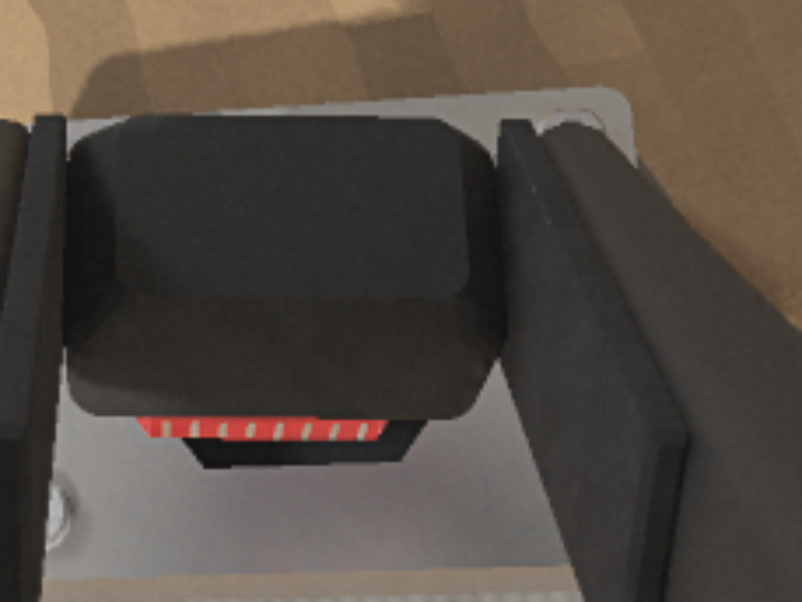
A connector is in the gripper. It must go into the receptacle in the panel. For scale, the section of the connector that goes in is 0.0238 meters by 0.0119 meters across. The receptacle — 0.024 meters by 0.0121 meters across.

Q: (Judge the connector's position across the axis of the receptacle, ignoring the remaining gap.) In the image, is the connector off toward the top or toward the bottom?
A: Bottom

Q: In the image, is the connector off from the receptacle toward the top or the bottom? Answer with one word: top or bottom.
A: bottom

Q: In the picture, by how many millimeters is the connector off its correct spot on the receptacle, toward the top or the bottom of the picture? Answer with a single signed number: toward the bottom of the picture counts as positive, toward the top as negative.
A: +2.8 mm

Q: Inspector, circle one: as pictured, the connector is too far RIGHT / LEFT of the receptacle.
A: Left

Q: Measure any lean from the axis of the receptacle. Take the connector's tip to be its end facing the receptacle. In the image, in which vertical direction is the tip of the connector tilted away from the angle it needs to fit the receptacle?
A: Down

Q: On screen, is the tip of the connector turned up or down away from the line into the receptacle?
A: down

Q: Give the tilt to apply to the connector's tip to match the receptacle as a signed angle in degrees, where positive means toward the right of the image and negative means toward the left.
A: +10°

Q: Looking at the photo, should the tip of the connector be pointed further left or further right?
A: It should be pointed further right.

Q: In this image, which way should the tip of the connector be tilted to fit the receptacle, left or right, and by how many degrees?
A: Right, 10 degrees
